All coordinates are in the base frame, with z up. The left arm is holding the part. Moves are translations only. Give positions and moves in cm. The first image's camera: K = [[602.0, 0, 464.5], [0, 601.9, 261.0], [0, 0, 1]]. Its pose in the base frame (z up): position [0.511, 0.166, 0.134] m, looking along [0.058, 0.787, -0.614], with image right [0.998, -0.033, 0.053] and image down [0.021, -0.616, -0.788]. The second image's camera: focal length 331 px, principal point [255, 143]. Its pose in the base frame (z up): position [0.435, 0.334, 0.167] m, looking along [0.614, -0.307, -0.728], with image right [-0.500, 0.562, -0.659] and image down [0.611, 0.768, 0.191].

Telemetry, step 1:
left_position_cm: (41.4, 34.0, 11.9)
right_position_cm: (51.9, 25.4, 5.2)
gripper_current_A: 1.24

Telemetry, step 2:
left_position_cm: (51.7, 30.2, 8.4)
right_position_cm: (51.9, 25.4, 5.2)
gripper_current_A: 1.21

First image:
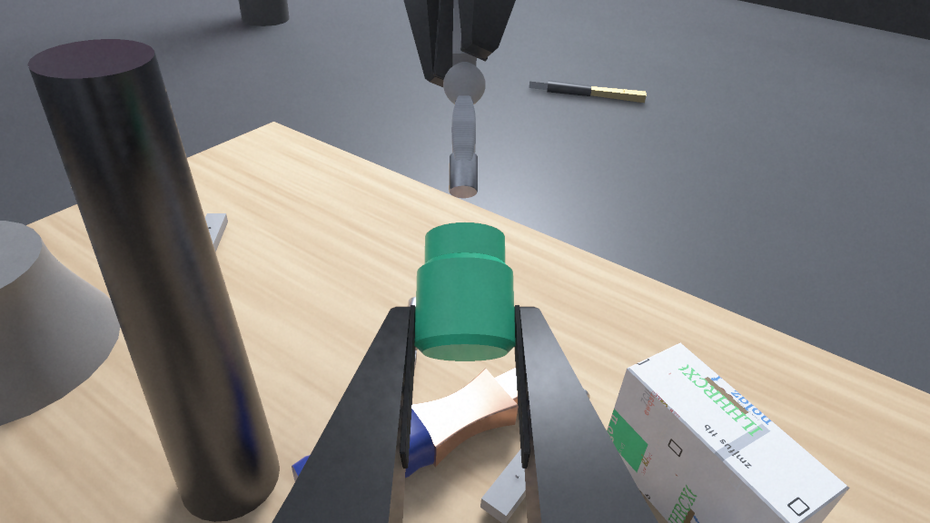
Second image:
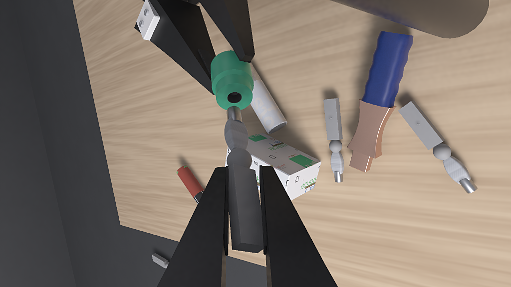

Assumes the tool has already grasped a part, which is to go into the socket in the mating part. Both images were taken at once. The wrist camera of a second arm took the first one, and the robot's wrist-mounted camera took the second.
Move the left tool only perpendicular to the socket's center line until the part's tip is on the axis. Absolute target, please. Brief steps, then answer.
Now at (51.7, 30.2, 8.4)
Move by (0.0, 0.1, -0.1)
x: 51.7 + 0.0 = 51.7
y: 30.2 + 0.1 = 30.3
z: 8.4 - 0.1 = 8.3
Answer: (51.7, 30.3, 8.3)
